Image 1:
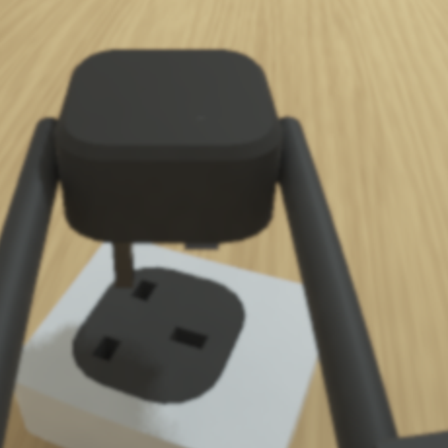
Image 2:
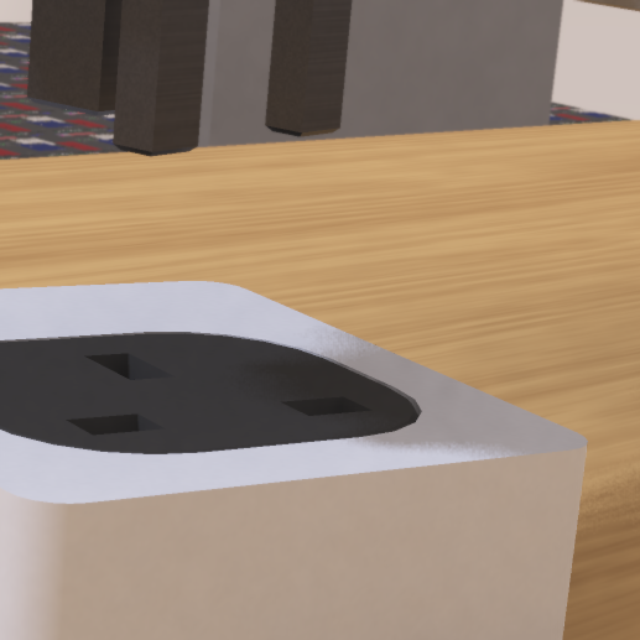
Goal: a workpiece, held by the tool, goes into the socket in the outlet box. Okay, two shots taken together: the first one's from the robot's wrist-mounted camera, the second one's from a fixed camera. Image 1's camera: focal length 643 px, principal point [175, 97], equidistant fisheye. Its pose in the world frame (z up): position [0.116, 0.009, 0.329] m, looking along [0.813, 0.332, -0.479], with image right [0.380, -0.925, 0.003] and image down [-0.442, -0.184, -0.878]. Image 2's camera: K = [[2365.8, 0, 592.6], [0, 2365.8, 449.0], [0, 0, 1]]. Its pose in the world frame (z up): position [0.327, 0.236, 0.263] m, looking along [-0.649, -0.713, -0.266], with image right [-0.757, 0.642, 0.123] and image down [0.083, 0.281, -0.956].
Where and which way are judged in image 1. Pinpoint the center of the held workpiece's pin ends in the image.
[168, 246]

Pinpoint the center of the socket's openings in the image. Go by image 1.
[160, 329]

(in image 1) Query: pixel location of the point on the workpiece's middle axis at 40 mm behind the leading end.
[168, 92]

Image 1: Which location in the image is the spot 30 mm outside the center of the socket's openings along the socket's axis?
[159, 240]

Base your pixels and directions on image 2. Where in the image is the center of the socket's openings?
[170, 387]

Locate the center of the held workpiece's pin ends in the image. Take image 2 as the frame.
[143, 122]

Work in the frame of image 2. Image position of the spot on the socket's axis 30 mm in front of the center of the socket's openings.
[195, 63]

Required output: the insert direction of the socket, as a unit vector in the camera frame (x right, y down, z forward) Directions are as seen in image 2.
[-0.12, 0.96, 0.27]

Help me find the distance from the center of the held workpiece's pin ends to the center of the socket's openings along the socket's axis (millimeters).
25 mm

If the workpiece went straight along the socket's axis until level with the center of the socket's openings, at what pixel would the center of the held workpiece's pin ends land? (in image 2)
[124, 389]

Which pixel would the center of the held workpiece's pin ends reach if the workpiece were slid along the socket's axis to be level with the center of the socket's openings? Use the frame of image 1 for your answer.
[168, 317]

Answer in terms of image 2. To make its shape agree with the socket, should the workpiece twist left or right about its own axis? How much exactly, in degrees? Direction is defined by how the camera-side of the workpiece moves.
left, 23°

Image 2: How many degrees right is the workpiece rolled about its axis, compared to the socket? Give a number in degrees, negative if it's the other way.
+23

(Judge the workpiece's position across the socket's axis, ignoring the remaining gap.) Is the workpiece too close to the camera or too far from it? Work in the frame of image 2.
Too close

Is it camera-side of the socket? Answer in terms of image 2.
Yes.

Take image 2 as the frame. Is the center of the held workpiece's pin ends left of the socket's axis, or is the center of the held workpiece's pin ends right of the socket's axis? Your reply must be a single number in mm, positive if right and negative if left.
-4

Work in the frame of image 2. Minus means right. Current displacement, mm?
4 mm

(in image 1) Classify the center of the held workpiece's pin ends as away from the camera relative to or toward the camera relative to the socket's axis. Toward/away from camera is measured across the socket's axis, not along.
away

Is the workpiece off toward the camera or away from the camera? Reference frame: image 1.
away from the camera
